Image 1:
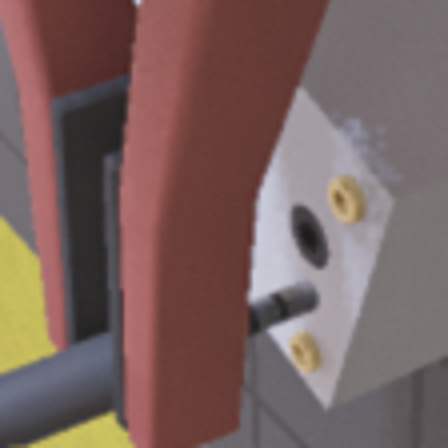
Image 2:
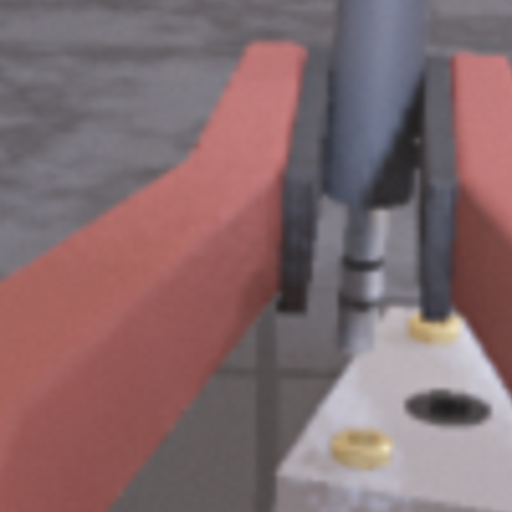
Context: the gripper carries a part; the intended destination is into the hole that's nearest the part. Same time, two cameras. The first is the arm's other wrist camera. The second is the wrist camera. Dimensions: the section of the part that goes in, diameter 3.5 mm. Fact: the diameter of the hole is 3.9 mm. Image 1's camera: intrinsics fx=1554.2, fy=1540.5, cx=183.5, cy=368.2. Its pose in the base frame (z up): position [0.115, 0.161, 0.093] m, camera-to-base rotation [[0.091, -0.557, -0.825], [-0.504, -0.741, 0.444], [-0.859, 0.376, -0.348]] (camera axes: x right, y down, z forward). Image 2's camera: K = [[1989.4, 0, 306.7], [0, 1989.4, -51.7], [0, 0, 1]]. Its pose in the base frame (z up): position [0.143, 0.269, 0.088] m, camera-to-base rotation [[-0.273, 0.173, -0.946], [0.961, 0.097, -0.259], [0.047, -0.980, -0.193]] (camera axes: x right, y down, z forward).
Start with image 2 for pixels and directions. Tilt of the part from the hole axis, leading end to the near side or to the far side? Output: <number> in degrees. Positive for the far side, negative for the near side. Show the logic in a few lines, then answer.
Leading end at [355, 349]
20 mm back along its center line: [373, 125]
If it were straight, that would be at [367, 123]
The difference has a component of 1.3 px to the near side
At about 3.35 px/mm, that's 1.3 / 3.35 = 0.4 mm
Its tail end leans asin(0.4 / 20) = 1° that way, so its leading end points to the far side
Answer: 1
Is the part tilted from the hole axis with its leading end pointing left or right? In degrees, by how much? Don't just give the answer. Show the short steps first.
Leading end at [355, 349]
20 mm back along its center line: [373, 125]
If it were straight, that would be at [367, 123]
The difference has a component of 5.9 px right
At about 12.03 px/mm, that's 5.9 / 12.03 = 0.5 mm
Its tail end leans asin(0.5 / 20) = 1° that way, so its leading end points left
Answer: left, 1°
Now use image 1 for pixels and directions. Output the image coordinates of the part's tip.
[314, 293]
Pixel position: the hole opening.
[309, 236]
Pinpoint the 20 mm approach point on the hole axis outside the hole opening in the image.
[149, 302]
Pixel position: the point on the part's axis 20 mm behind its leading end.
[144, 359]
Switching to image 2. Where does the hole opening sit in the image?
[448, 408]
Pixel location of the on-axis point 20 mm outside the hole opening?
[462, 185]
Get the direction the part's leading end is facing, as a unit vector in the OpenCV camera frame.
[-0.07, 0.97, 0.21]
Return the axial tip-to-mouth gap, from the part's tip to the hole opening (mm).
5.0 mm
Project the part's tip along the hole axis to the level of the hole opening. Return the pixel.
[352, 403]
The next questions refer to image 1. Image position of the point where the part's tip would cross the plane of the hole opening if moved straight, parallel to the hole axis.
[353, 276]
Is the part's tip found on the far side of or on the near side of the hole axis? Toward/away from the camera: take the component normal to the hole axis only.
near side
